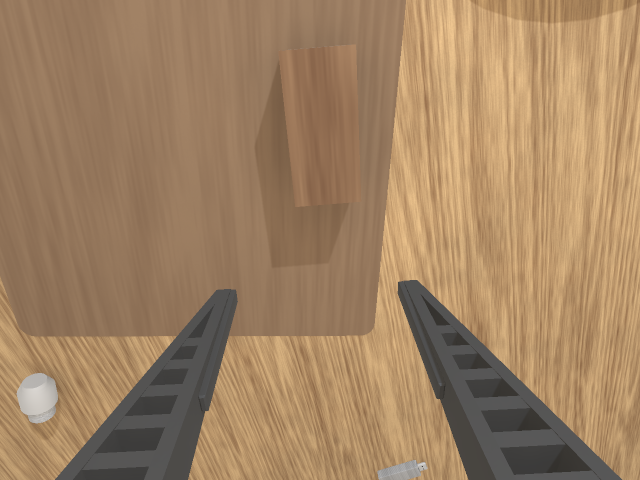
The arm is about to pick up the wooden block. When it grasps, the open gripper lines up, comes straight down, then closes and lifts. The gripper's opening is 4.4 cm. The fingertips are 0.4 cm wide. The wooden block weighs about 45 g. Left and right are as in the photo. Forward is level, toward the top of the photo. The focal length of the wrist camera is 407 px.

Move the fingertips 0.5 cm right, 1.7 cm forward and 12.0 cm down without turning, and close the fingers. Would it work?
Yes.

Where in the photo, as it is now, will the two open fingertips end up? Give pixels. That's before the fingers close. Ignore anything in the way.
(279, 140) and (363, 136)
